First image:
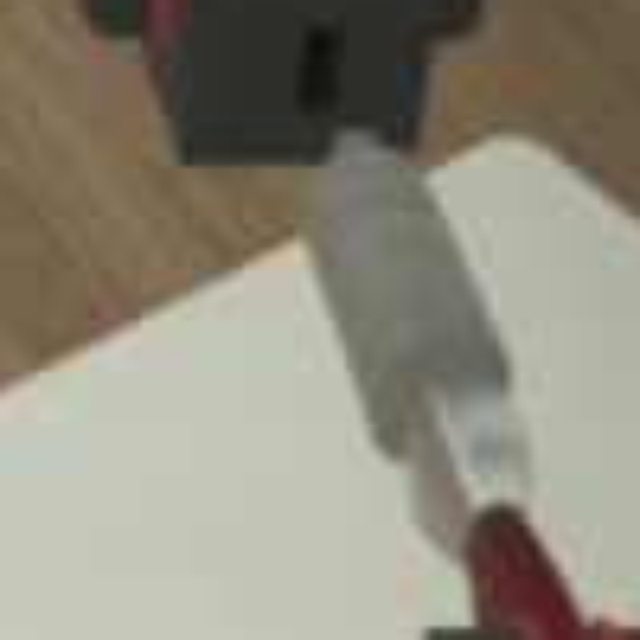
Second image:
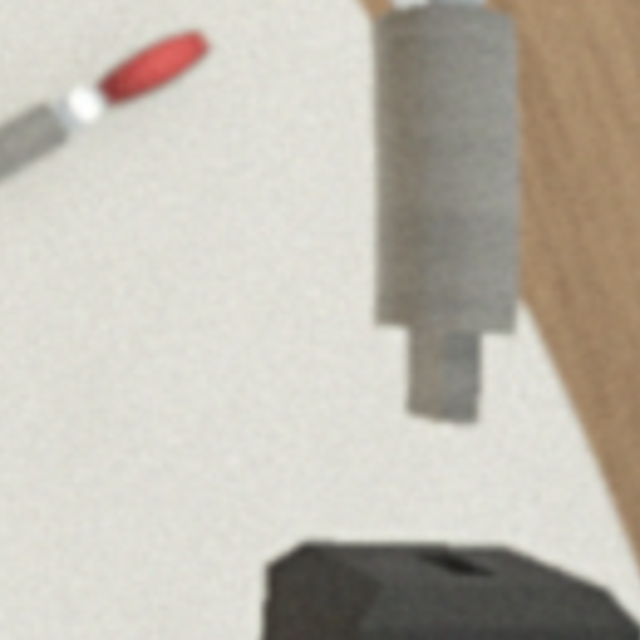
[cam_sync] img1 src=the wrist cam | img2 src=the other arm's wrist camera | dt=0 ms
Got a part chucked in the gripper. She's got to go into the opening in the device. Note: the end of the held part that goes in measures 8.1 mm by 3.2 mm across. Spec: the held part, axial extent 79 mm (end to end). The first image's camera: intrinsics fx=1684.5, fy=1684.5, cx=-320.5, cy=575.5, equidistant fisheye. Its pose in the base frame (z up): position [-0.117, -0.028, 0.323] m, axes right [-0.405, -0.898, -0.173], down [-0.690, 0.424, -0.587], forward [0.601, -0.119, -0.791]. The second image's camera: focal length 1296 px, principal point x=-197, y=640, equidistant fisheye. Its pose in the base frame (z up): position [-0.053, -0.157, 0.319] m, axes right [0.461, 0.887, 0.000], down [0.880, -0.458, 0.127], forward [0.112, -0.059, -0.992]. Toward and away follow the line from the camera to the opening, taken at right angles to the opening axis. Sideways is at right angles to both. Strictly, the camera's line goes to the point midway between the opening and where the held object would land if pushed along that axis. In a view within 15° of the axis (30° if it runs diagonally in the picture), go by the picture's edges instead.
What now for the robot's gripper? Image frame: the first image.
Roll the part 3 degrees anticlockwise, as seen from its rear end. Shift the part 1.6 mm to the right and 3.3 mm nearer to the camera. Then slide it straight in.
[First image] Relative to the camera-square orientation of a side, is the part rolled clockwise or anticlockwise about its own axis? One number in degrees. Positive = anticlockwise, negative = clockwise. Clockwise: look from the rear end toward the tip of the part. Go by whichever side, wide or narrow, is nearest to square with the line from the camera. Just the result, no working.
-30
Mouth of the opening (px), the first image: x=320, y=70
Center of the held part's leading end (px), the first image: x=345, y=167
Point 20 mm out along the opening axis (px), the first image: x=377, y=194
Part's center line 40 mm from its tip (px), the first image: x=474, y=489
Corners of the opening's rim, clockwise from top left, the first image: x=304, y=28, x=345, y=28, x=335, y=111, x=296, y=110
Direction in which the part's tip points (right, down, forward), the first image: [0.06, -0.73, 0.68]
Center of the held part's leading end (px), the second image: x=440, y=420
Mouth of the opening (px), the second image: x=453, y=564
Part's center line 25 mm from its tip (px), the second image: x=444, y=98
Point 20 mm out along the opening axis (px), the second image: x=467, y=298
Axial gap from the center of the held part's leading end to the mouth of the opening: 10.5 mm
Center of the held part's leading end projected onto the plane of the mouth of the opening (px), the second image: x=432, y=555
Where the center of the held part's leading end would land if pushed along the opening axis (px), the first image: x=318, y=104
